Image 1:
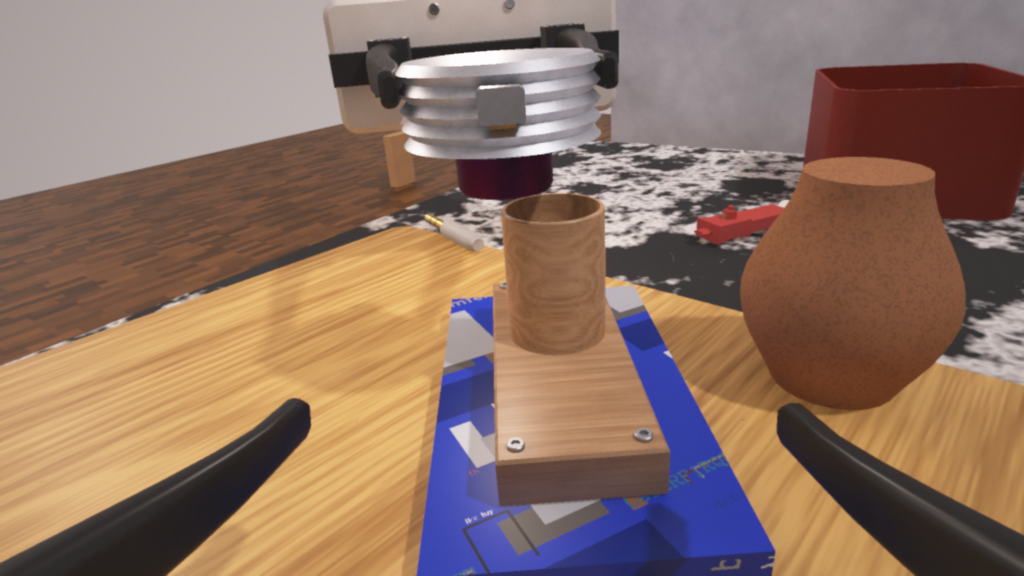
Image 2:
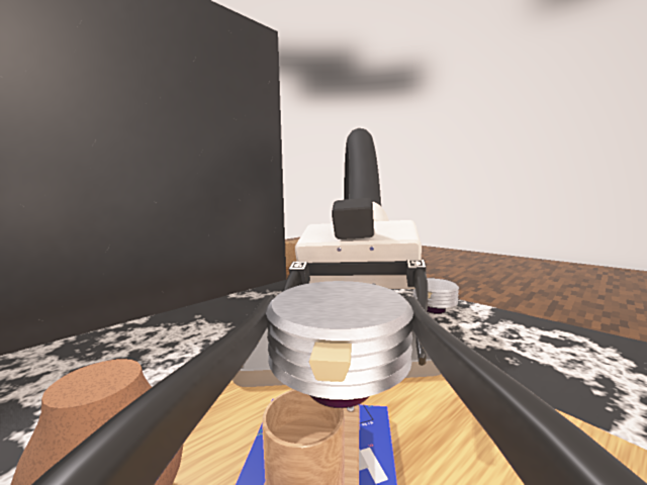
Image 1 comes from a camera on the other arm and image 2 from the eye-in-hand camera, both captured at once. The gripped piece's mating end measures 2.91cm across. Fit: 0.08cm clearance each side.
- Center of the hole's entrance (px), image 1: (552, 207)
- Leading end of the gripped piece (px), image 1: (506, 187)
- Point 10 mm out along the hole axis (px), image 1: (551, 176)
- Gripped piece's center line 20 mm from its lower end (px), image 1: (501, 120)
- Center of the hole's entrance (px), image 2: (303, 413)
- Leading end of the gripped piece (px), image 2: (339, 385)
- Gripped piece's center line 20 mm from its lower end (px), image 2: (339, 341)
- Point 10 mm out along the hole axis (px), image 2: (302, 391)
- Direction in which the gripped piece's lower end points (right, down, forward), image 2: [0.01, 0.99, 0.15]
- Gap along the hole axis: 9.3 mm
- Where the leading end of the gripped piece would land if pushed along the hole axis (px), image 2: (339, 405)
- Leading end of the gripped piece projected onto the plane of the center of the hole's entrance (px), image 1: (508, 216)

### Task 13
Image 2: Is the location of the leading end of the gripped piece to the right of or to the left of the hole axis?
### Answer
Right

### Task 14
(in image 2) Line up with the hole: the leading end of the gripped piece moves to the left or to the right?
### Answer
Left

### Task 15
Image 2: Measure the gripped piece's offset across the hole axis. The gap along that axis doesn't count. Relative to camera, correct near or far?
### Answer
Near

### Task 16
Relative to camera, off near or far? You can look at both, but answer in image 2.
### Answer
Far
